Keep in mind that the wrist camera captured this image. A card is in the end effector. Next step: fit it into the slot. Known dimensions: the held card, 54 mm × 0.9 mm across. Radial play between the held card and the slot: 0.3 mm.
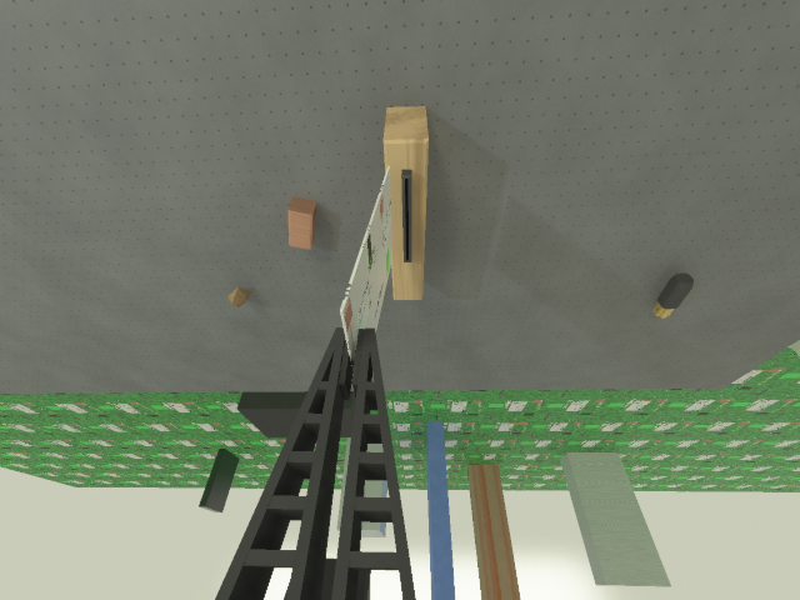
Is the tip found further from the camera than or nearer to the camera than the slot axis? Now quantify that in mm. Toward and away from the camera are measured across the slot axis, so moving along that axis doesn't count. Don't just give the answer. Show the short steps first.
Tip at (390, 217), slot at (407, 224)
Gap along the axis ≈ 11.8 mm
Pushed straight in, it lands at (391, 204)
Its miss has a component of 19.4 px nearer to the camera
Scale that way ≈ 1.56 px/mm
Offset = 19.4 / 1.56 = 12.4 mm
So: nearer, 12.4 mm
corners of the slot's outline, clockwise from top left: (405, 180), (408, 180), (408, 260), (406, 260)
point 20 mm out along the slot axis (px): (407, 248)
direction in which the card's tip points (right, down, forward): [0.13, -0.73, 0.67]
